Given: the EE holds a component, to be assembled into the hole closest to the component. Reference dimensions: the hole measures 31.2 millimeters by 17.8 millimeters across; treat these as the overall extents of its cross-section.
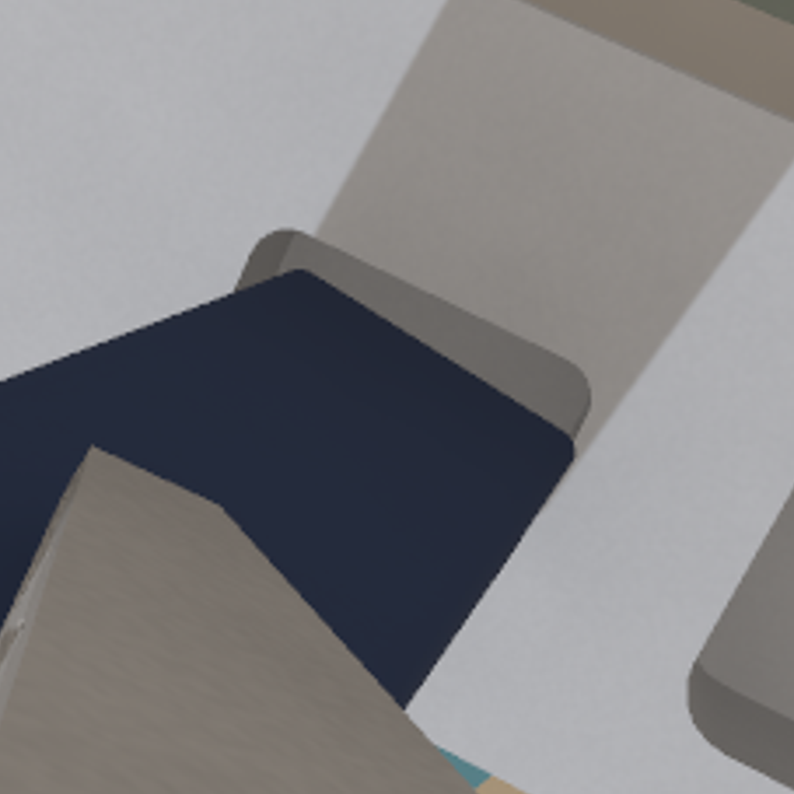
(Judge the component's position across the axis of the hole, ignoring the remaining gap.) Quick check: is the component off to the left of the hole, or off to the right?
It's off to the right.
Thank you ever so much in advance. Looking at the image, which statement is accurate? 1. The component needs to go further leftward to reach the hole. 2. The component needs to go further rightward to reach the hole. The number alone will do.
1
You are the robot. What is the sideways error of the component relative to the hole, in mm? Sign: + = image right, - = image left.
+1 mm
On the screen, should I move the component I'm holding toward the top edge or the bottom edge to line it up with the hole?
top
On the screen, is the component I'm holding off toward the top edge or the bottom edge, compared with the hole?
bottom
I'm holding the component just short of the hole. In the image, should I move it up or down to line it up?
up
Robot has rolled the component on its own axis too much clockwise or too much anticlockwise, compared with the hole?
clockwise
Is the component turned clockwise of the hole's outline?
Yes.
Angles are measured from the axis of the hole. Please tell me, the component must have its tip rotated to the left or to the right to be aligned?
To the left.
